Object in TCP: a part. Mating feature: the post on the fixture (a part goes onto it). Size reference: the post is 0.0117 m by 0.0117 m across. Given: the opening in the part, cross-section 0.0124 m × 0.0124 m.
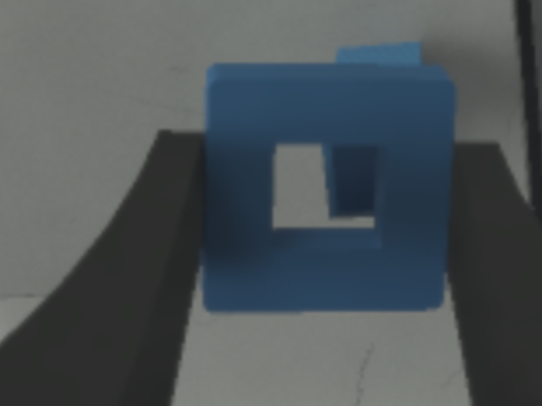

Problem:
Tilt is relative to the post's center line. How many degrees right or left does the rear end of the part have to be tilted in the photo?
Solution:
11° left.

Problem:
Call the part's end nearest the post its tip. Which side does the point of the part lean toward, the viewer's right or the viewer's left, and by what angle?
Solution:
The viewer's left, 11°

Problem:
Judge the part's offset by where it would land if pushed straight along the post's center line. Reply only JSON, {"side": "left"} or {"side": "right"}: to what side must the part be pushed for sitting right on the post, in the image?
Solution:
{"side": "right"}

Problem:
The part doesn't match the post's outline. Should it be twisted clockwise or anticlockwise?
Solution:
anticlockwise

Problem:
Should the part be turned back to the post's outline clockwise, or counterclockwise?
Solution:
counterclockwise

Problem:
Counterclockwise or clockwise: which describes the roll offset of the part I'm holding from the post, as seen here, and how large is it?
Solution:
Clockwise, 8°.
